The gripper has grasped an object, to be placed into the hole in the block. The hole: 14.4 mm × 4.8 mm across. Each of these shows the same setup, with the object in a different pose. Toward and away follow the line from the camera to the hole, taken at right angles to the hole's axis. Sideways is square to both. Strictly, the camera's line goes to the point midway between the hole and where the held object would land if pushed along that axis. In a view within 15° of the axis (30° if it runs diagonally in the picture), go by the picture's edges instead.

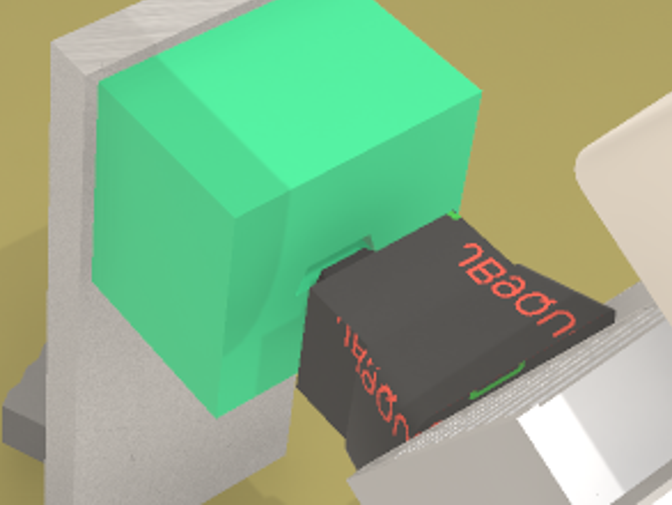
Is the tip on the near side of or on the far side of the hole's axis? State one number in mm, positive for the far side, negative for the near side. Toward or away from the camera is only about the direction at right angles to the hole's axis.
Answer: 0.0
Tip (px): [341, 266]
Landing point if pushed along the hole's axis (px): [337, 262]

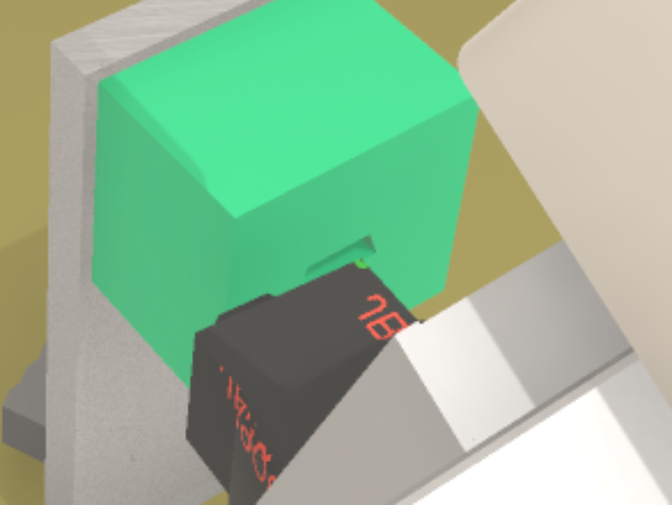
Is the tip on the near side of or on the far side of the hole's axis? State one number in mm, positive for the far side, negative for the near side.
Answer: -17.9
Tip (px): [242, 312]
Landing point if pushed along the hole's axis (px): [218, 287]

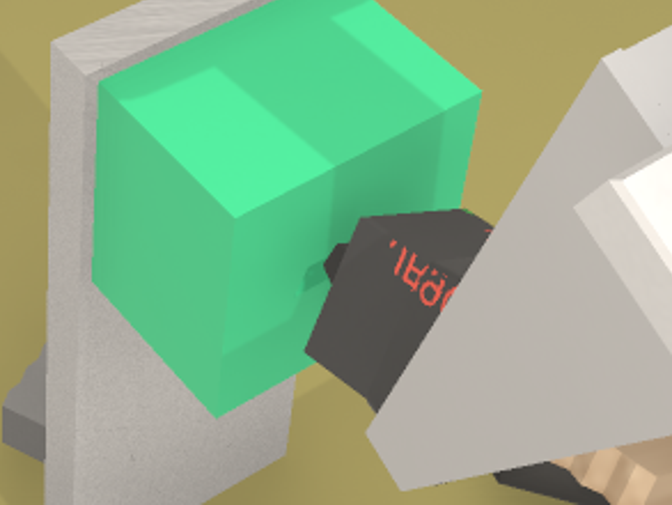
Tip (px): [348, 252]
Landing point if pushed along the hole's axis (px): [346, 249]

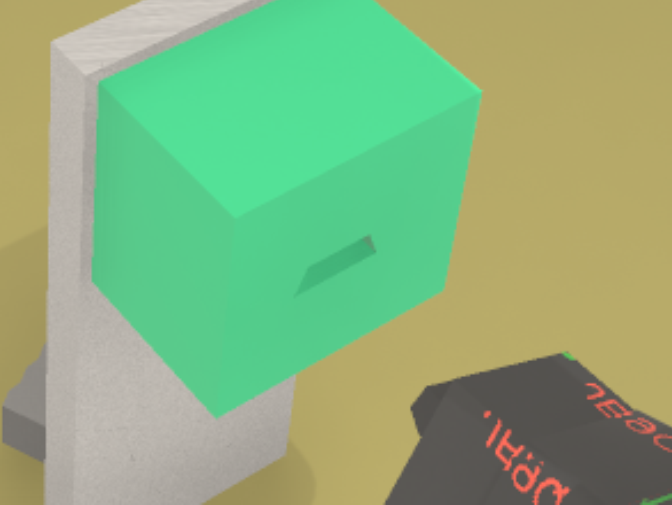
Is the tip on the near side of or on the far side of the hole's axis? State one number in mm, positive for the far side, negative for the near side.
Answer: -2.0
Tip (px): [438, 391]
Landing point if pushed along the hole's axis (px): [317, 272]

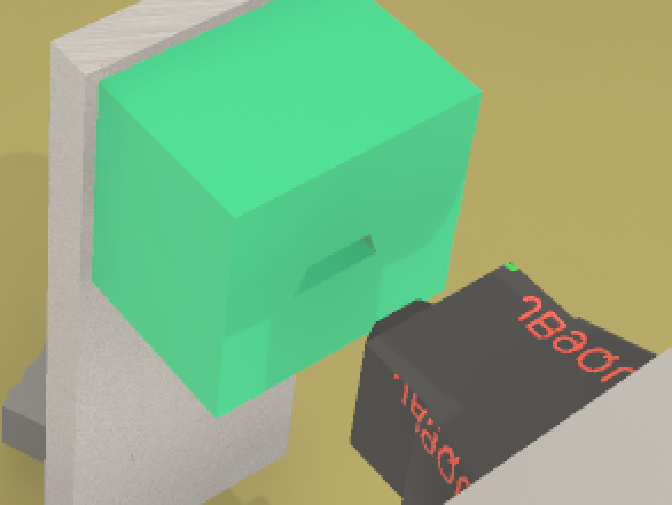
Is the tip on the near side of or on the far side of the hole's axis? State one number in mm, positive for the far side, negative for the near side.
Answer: 0.0
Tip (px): [394, 318]
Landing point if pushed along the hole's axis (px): [337, 262]

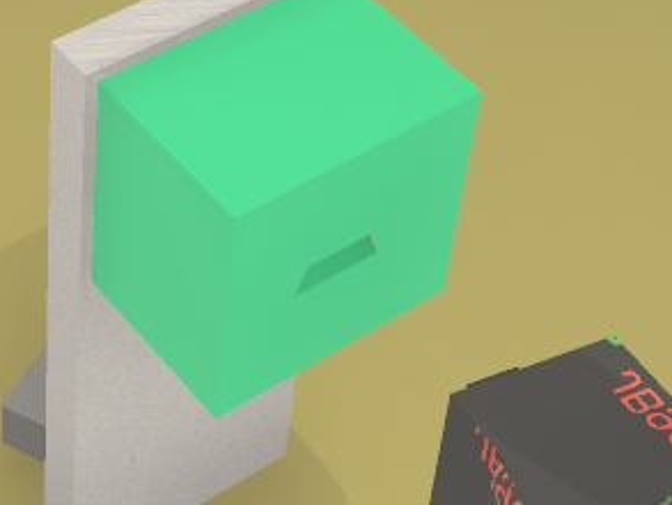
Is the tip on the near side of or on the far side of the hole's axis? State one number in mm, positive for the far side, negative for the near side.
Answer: +1.9
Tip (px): [490, 384]
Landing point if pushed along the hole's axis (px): [354, 254]
